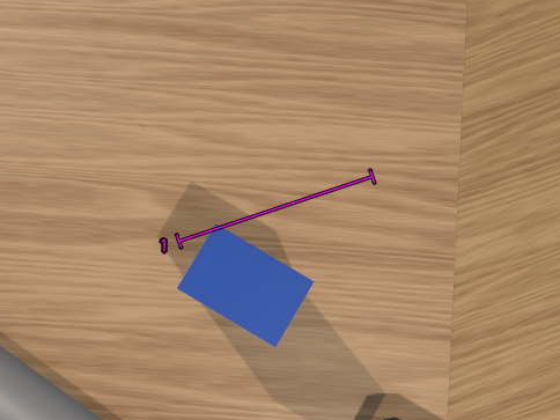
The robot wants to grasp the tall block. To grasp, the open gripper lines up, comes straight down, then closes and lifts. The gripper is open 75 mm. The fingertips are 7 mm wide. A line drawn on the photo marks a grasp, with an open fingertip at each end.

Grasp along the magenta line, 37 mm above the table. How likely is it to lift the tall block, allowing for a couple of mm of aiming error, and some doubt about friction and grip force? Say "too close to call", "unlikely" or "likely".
unlikely
